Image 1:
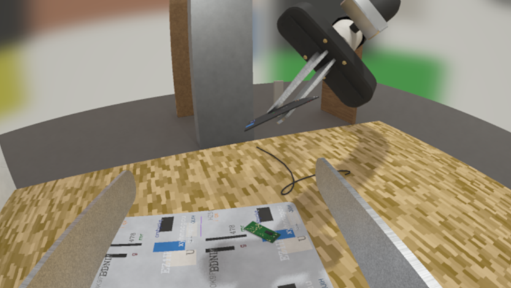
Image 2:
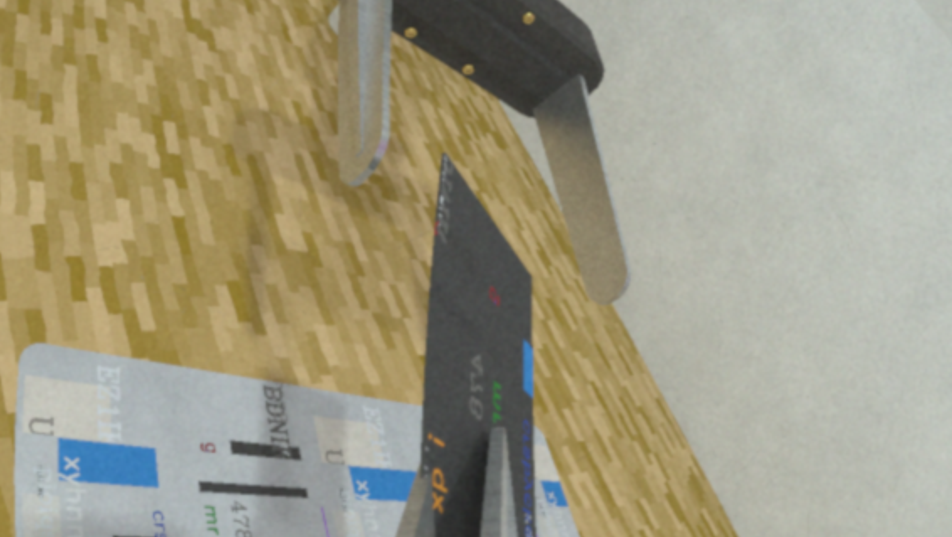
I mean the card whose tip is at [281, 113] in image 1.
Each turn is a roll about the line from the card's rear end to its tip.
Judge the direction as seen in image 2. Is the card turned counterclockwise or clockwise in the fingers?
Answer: Counterclockwise
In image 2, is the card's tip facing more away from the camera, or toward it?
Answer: Away
